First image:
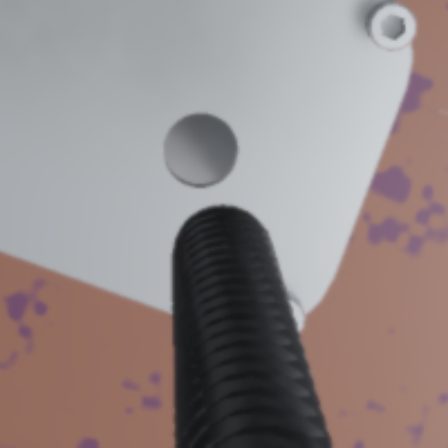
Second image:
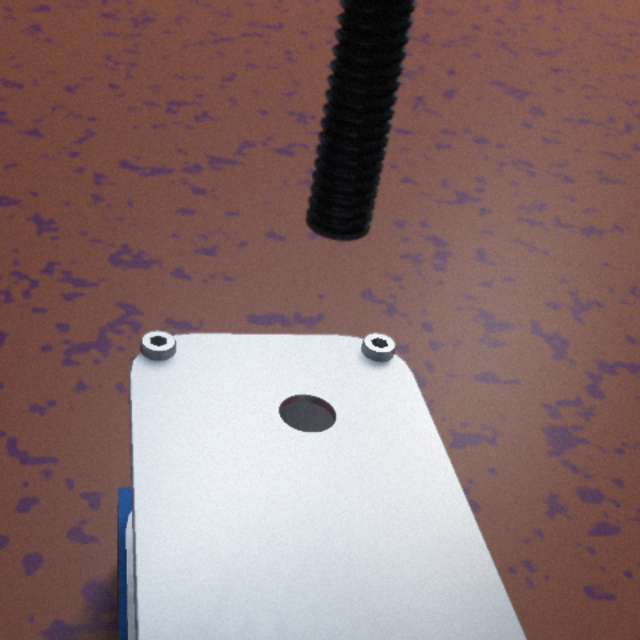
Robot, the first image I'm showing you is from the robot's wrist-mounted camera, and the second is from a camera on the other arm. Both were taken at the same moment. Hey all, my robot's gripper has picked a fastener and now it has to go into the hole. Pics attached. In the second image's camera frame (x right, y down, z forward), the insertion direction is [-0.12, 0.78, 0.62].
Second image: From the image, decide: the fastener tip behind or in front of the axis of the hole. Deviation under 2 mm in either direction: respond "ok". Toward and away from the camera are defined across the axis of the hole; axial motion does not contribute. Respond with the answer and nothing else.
ok
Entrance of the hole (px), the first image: (200, 150)
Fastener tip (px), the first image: (222, 252)
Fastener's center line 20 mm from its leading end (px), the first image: (238, 358)
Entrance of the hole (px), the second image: (307, 413)
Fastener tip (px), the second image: (337, 226)
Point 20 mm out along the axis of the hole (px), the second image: (325, 318)
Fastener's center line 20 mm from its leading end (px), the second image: (361, 93)
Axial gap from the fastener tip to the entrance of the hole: 36.4 mm
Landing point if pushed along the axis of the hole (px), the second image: (303, 411)
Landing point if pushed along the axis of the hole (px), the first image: (205, 146)
